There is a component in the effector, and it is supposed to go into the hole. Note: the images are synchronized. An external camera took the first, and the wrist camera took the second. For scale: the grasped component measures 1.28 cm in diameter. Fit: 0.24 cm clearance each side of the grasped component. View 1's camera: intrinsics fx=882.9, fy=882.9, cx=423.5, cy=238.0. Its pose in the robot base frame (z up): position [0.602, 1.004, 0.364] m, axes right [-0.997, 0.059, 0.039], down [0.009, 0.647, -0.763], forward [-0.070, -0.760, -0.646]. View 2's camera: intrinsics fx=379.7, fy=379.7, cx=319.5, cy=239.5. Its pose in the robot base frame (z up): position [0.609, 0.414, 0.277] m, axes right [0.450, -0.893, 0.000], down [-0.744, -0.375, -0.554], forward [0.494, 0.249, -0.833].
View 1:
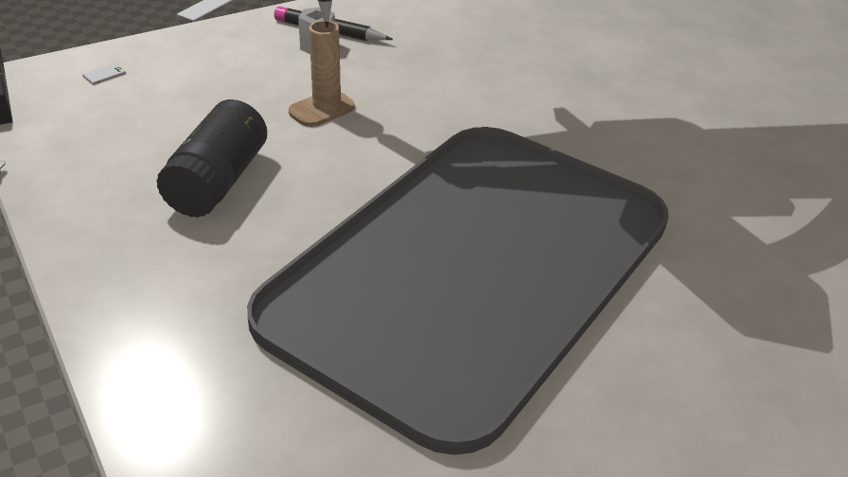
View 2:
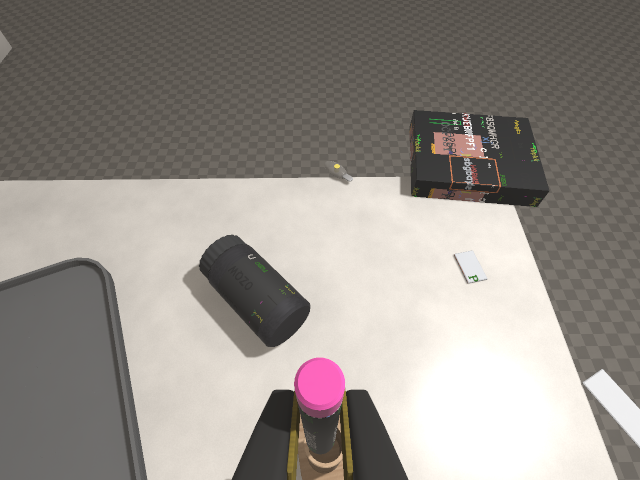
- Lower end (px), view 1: (326, 27)
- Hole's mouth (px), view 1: (324, 26)
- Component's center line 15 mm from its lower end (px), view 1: (325, 8)
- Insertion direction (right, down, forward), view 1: [-0.04, 0.76, 0.65]
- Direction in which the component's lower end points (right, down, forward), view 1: [-0.01, 0.75, 0.66]
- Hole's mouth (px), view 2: (325, 442)
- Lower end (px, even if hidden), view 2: (320, 445)
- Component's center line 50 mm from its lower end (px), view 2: (320, 426)
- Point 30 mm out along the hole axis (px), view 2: (326, 434)
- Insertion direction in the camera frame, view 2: [0.00, 0.55, 0.83]
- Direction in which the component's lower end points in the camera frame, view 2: [0.00, 0.58, 0.81]
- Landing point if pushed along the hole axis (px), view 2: (320, 445)
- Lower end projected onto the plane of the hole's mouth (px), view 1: (326, 27)
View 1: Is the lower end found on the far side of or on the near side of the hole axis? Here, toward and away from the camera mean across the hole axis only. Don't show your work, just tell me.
Near side
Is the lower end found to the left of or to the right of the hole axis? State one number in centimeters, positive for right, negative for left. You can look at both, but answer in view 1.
0.2
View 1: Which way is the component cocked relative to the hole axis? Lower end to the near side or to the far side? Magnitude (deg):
Far side, 0.9 deg
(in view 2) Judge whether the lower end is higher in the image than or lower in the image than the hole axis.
Lower
